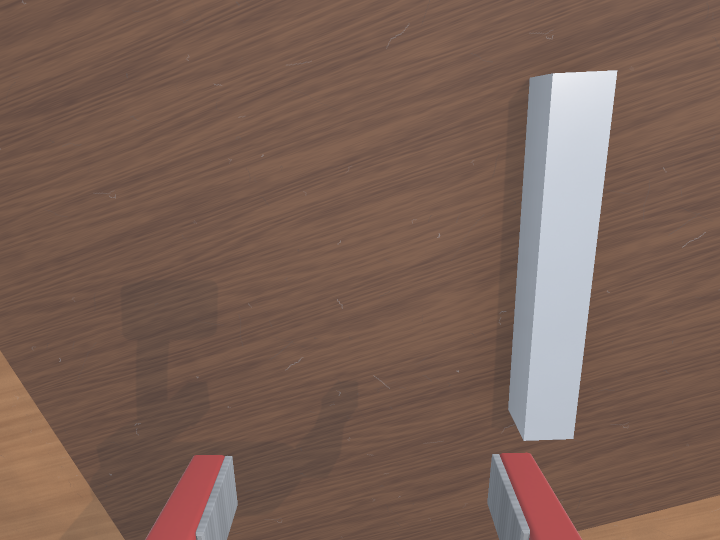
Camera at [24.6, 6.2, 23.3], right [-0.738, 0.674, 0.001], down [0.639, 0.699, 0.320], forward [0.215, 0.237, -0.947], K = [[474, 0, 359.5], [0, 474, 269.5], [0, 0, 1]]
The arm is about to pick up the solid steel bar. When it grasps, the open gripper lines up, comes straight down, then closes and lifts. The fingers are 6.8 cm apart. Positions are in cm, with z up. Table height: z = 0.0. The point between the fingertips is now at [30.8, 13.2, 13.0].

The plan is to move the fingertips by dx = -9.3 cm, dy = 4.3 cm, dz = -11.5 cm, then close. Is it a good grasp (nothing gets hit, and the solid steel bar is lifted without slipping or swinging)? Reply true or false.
true

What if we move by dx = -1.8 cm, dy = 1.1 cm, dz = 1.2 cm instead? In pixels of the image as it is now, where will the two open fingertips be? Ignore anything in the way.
[309, 500] and [590, 498]

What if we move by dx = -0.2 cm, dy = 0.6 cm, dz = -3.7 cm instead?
[278, 408] and [476, 406]

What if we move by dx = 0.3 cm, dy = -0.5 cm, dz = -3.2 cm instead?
[241, 406] and [447, 405]

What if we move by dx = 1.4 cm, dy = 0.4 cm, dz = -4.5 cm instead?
[247, 416] and [433, 415]

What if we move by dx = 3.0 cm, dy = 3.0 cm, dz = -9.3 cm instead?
[287, 408] and [428, 407]

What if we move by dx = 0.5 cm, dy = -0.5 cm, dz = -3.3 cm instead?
[238, 404] and [442, 403]

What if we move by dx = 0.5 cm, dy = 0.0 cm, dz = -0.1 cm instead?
[224, 487] and [474, 486]

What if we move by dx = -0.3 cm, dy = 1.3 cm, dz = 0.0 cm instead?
[277, 502] and [526, 500]
